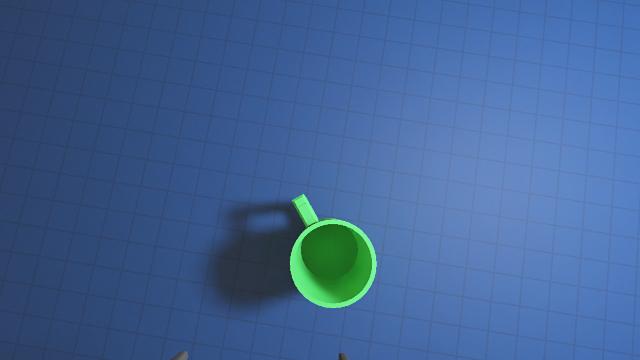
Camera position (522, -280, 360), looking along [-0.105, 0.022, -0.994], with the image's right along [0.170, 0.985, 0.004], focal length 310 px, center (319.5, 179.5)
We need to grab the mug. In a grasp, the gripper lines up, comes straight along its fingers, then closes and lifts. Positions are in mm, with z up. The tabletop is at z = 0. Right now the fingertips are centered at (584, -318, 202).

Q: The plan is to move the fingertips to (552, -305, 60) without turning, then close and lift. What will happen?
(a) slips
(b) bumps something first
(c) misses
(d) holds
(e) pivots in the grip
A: d
